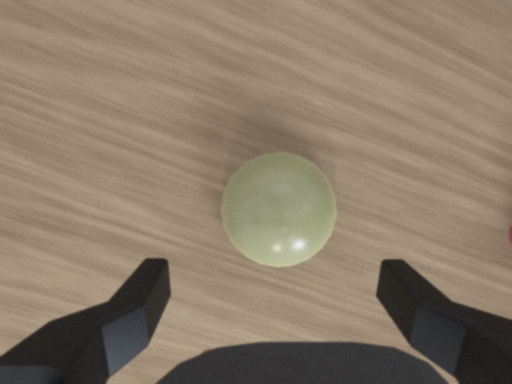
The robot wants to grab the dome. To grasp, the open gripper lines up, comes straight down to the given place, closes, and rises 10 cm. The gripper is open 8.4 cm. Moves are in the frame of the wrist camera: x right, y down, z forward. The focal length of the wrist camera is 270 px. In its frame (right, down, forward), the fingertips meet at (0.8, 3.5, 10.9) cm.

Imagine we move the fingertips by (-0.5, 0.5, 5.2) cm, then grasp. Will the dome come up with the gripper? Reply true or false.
false

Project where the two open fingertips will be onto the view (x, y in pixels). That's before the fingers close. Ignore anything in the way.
(189, 259) and (330, 259)
